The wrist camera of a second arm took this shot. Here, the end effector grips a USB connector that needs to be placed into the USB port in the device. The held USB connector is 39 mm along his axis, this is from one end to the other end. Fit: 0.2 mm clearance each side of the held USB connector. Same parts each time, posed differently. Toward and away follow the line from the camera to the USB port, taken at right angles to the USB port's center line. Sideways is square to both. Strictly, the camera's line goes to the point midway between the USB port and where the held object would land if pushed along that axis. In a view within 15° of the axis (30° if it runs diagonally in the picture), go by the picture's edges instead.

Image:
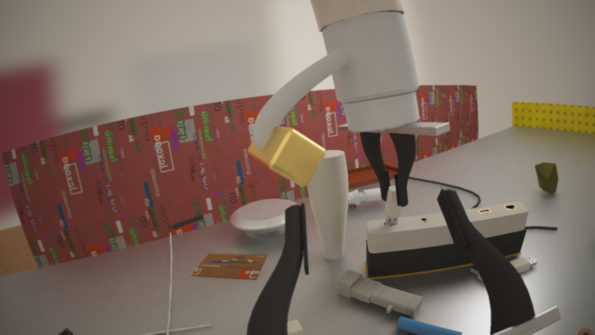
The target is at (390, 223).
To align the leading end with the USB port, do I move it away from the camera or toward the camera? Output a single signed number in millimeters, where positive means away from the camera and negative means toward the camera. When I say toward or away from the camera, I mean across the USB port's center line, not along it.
1.1
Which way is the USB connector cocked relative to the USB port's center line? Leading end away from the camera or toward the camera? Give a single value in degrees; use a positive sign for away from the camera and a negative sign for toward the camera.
4

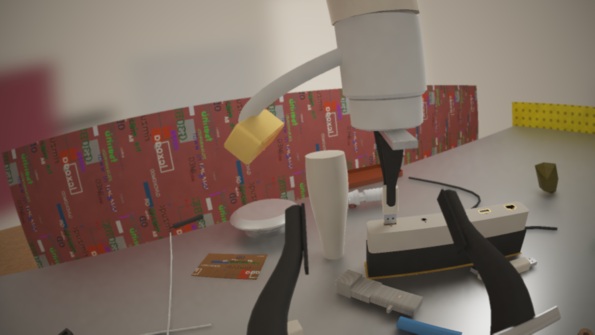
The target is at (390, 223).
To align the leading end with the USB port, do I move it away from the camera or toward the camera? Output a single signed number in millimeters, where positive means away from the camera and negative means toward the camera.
0.0
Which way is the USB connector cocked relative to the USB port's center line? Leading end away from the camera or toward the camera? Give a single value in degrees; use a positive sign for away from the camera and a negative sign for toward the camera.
0

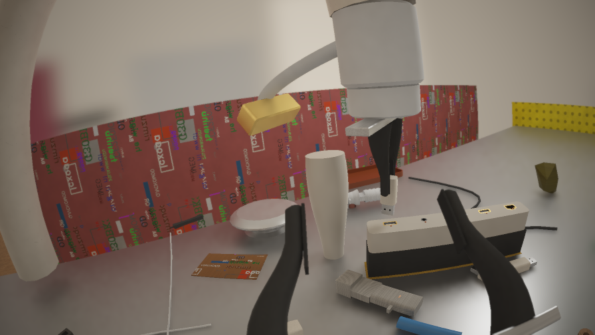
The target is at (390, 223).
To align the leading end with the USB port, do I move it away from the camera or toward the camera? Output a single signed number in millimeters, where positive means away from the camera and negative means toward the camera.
-1.9

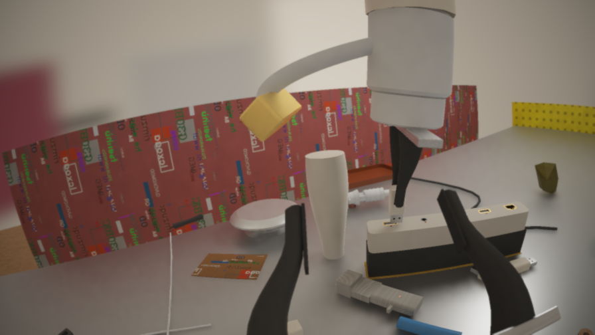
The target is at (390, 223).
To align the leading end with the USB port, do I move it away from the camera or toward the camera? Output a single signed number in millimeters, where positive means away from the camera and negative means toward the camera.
2.3
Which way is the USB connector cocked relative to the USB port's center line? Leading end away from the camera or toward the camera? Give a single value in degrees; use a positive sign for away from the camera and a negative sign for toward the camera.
6

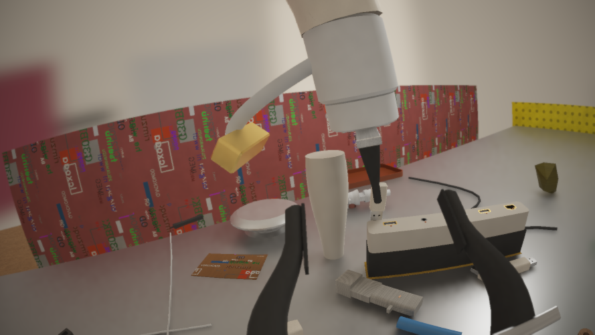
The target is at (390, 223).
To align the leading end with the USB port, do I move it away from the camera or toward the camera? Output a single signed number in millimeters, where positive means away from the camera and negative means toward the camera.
-6.8
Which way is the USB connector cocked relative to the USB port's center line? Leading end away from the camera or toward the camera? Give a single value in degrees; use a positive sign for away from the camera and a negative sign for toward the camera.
1

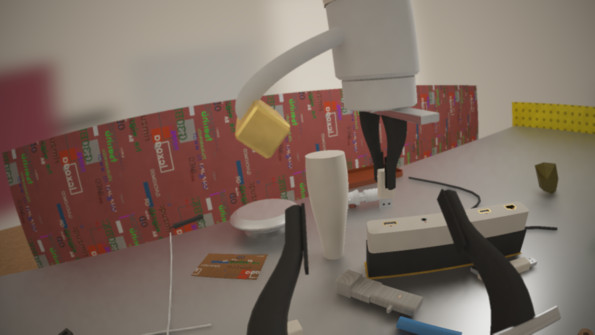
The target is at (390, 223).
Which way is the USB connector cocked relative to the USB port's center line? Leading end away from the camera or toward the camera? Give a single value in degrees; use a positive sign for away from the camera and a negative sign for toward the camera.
-5

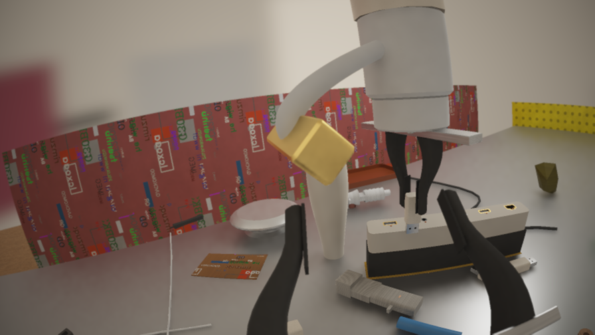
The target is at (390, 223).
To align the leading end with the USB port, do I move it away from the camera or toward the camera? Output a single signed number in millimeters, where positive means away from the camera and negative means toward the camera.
16.1
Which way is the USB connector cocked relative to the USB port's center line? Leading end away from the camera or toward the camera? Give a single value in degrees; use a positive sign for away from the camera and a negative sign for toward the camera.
-1

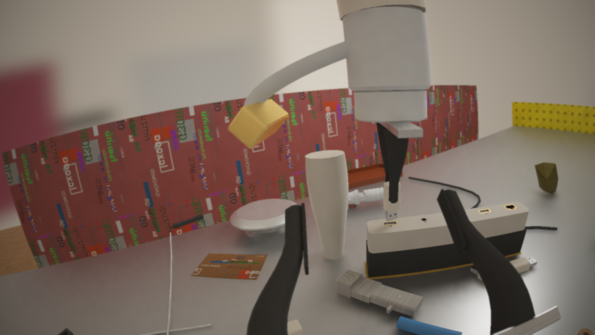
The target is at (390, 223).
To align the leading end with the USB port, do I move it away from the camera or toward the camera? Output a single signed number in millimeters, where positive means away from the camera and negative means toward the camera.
0.4
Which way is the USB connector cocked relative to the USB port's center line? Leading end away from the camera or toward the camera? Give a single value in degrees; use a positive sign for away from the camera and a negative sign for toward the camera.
1
